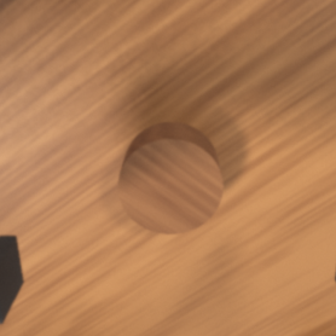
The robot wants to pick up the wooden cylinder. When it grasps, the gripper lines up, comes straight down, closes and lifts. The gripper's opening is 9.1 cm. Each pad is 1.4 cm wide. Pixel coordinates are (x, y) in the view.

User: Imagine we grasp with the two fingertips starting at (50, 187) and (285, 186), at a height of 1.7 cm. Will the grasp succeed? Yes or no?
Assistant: Yes
